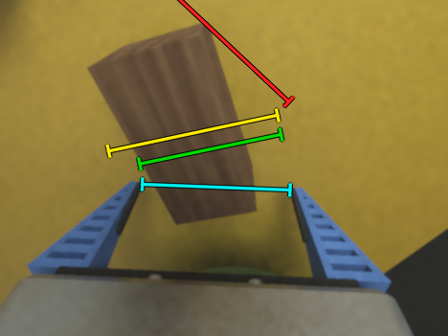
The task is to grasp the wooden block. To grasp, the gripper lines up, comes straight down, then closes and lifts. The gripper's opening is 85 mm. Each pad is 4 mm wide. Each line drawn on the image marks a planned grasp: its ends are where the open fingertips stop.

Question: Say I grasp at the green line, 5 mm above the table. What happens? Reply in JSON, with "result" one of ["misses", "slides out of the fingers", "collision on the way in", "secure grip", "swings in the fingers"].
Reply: {"result": "secure grip"}
